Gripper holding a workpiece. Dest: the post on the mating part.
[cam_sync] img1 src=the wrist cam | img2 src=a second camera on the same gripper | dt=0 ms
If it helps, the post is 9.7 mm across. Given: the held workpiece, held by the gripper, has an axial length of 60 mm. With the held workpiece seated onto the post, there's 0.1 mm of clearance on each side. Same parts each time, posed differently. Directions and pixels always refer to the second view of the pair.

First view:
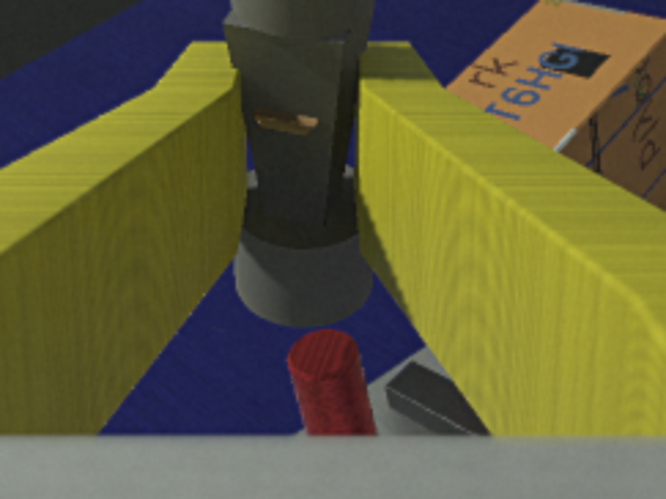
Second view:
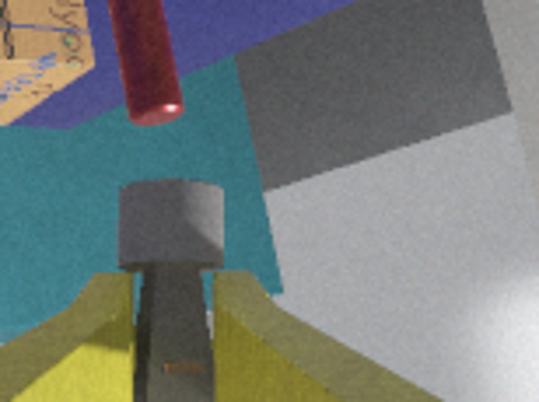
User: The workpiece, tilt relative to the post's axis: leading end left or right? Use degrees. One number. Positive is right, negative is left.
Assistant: 10.6
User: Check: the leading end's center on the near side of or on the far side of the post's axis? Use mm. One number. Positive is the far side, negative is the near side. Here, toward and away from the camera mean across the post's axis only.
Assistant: 0
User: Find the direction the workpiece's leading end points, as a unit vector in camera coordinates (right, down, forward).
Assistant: [0.00, -0.98, 0.19]
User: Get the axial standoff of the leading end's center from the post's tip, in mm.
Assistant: 13 mm

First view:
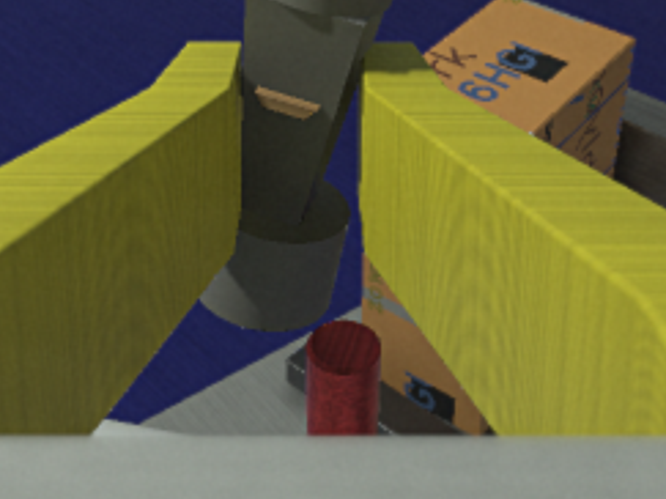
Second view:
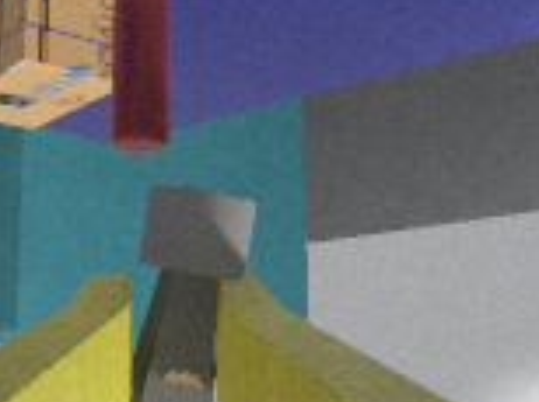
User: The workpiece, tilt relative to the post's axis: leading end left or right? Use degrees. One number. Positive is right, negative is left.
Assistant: 10.5
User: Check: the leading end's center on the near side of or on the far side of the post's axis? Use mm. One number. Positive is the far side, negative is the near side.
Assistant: 2
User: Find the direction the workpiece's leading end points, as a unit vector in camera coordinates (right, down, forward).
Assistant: [0.18, -0.98, 0.05]
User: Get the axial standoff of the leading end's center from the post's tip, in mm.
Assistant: 8 mm

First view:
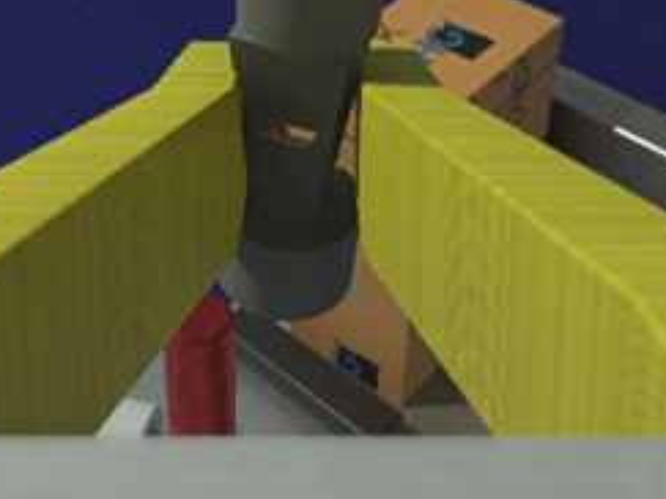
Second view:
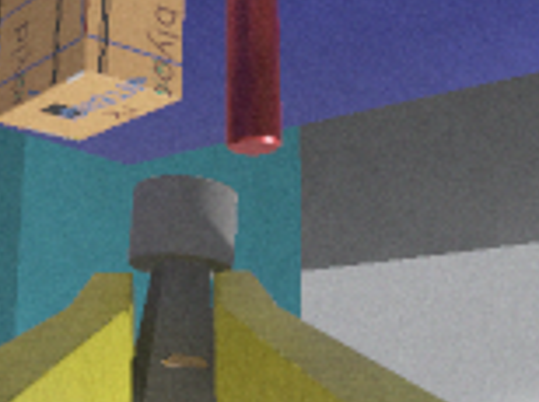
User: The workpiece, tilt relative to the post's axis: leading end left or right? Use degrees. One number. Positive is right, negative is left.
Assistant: 3.0
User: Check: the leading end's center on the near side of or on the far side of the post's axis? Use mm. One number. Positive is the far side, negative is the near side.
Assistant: 0
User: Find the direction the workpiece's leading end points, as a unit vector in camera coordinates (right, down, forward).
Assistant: [0.07, -0.96, 0.28]
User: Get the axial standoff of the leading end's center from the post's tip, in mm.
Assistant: 8 mm
